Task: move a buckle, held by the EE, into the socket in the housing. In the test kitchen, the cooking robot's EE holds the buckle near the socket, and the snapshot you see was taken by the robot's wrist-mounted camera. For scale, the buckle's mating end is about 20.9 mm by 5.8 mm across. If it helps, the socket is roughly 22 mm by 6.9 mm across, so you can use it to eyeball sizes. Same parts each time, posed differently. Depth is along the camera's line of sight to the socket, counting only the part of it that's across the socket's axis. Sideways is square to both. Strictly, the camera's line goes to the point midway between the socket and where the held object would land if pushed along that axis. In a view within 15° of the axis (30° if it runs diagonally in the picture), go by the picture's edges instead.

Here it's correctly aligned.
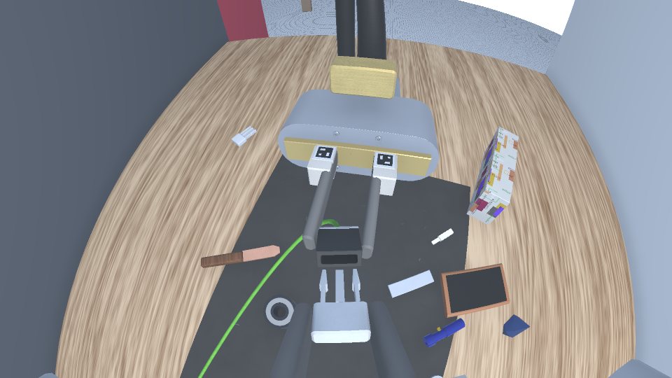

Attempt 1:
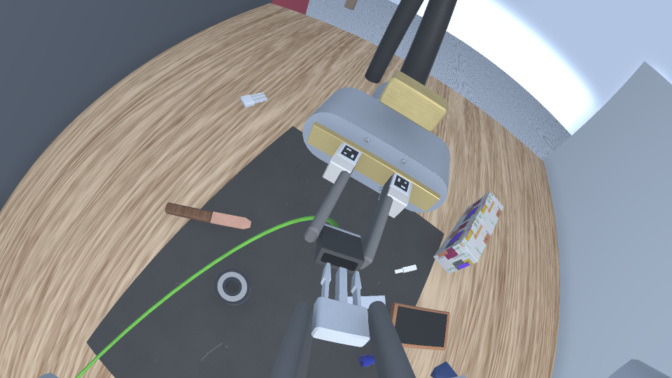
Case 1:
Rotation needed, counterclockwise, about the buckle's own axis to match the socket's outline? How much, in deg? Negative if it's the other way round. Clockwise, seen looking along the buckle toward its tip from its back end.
-1

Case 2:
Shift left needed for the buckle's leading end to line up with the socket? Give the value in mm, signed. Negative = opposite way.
1

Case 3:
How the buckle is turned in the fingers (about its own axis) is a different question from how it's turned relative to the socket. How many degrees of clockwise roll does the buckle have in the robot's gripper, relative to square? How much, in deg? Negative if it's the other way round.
23

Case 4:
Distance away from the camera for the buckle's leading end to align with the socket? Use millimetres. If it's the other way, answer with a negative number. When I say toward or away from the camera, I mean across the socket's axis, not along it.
2

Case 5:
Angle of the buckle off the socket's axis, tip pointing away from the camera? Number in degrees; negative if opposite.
-3

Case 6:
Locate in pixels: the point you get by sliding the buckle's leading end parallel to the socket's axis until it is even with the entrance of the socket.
(340, 259)

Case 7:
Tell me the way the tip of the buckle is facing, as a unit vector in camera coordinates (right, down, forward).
[0.02, -0.42, 0.91]

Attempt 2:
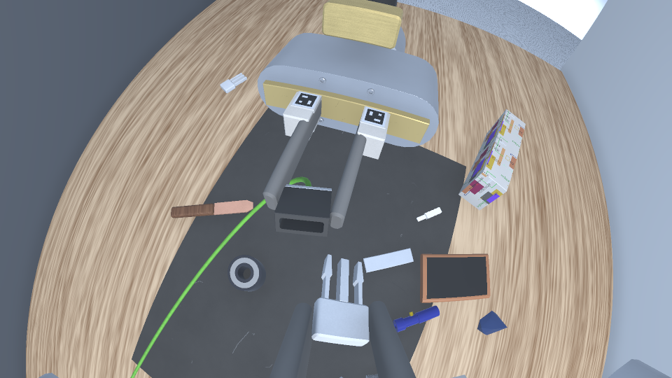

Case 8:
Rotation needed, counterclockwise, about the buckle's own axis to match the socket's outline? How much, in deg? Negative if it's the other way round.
14

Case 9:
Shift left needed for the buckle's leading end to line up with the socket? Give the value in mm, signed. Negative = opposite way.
23

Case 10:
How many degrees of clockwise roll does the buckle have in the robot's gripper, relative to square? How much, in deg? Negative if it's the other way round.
21

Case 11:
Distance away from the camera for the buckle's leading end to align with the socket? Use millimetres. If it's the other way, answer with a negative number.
-18

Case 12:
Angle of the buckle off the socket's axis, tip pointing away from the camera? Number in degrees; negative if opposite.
-9

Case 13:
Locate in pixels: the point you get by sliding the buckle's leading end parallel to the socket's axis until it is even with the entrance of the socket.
(343, 256)

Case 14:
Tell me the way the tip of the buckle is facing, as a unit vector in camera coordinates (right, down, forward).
[0.04, -0.62, 0.78]

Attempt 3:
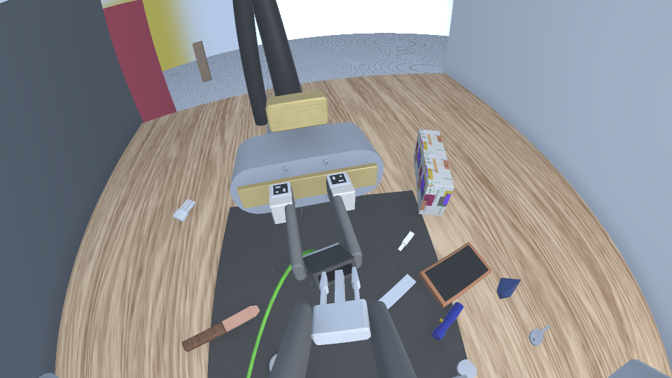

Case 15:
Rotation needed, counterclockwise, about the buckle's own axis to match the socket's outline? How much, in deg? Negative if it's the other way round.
1

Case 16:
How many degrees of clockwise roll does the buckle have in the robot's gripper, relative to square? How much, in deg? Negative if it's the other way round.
-10

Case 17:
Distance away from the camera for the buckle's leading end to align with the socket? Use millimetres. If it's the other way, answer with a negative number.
5

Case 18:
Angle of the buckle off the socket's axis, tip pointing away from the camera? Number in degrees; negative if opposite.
-1

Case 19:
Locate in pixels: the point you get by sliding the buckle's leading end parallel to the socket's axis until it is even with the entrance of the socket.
(333, 266)

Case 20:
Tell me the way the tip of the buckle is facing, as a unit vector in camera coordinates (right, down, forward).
[0.00, -0.37, 0.93]

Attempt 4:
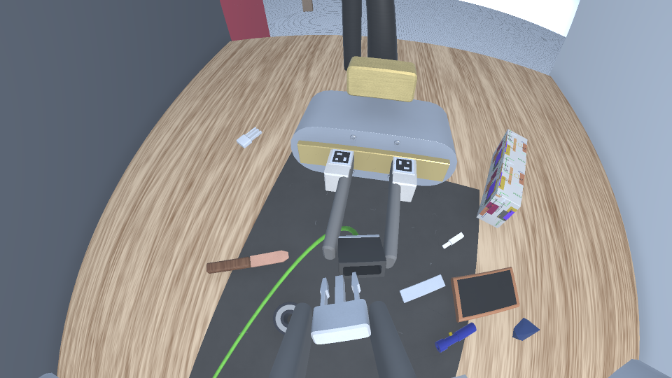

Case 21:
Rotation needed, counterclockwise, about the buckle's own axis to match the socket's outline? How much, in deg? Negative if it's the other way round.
-12

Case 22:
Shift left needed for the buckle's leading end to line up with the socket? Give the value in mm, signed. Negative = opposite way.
-13

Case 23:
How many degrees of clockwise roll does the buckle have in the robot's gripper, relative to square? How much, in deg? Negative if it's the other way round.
-12

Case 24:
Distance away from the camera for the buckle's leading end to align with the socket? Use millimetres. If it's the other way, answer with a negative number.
-2

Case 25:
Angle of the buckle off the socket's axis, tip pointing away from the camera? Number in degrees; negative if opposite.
7

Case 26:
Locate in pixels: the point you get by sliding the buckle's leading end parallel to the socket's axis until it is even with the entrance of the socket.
(339, 274)

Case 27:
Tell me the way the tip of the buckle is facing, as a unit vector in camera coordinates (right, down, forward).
[0.01, -0.24, 0.97]

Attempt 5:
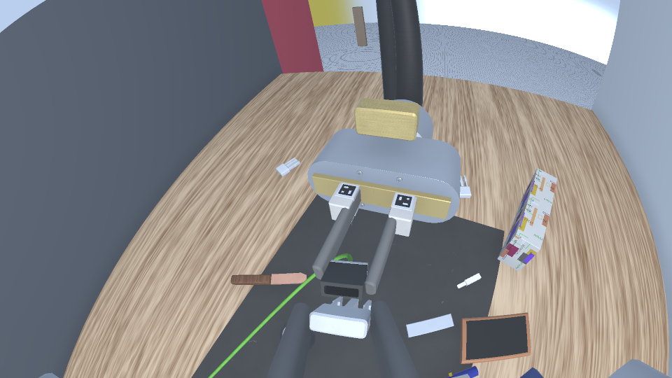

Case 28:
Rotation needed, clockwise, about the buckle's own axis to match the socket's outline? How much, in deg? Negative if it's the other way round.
0

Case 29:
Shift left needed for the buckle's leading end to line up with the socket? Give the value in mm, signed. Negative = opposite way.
10

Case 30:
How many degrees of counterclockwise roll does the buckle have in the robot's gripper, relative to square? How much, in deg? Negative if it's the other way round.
-7

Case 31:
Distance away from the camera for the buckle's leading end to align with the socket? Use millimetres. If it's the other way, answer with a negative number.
4

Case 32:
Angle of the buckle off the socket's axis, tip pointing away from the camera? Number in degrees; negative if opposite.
25

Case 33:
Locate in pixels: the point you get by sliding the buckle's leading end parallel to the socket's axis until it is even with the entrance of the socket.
(357, 290)

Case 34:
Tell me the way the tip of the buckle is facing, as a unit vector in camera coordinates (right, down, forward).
[0.24, 0.21, 0.95]

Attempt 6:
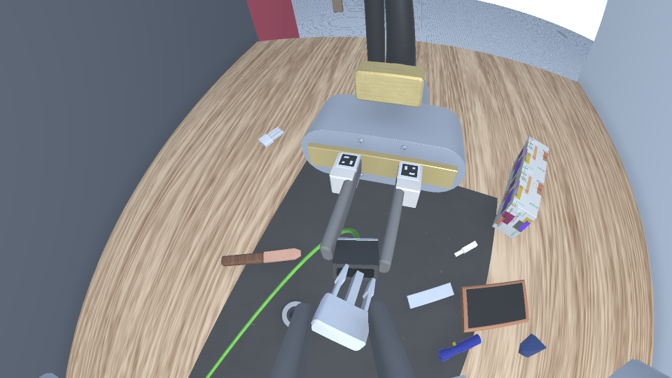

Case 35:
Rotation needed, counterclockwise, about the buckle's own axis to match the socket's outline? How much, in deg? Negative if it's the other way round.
26

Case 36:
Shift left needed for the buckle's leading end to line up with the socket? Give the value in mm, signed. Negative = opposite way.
2

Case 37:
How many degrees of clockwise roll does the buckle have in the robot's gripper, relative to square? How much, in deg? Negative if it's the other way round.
26

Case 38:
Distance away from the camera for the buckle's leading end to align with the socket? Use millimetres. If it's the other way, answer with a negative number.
4

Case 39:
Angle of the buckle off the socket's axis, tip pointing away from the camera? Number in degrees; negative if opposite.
0

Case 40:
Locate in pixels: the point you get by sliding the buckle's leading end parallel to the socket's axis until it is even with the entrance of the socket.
(359, 267)

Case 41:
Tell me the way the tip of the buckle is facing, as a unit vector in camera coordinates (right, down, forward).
[0.28, -0.35, 0.90]

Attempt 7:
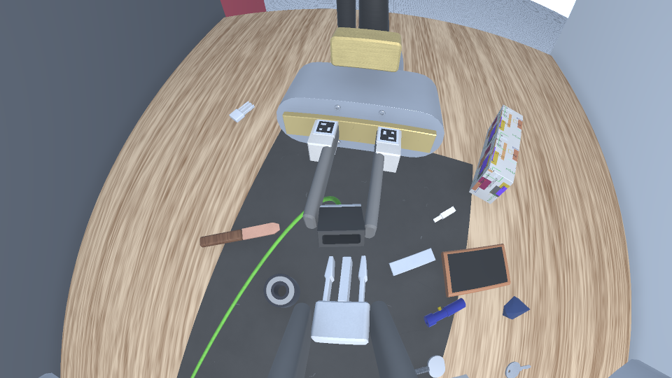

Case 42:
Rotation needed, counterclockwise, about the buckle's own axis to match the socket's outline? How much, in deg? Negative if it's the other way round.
-9

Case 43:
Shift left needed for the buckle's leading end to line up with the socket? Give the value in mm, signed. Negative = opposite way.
3

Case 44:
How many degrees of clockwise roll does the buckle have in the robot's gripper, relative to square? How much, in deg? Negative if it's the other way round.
-10

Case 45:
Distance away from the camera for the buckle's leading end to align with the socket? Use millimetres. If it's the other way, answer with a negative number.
0

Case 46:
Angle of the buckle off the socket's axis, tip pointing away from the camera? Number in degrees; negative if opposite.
-15

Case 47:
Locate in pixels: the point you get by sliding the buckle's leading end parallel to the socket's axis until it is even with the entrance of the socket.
(346, 239)

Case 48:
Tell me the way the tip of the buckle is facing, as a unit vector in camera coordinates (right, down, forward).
[0.11, -0.68, 0.73]
